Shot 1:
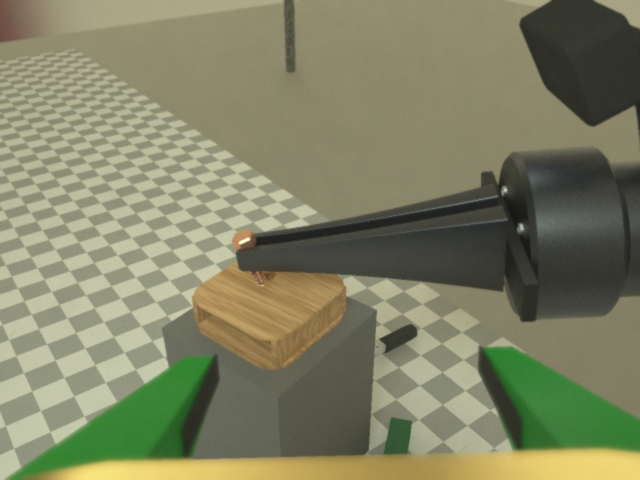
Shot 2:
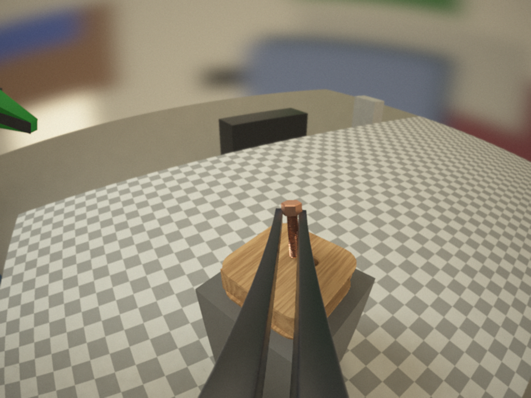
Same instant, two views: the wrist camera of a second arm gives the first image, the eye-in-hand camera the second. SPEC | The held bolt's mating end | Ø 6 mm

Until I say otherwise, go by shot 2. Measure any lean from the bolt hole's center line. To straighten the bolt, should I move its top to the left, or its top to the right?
Top to the right
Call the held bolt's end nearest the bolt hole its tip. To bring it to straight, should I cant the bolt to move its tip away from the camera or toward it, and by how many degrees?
Tip away from the camera, 13°
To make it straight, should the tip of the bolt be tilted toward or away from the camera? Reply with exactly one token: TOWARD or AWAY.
AWAY
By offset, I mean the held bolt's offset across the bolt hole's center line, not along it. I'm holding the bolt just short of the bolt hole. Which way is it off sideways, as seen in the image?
Left.
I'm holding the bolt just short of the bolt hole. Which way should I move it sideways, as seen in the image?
Right.
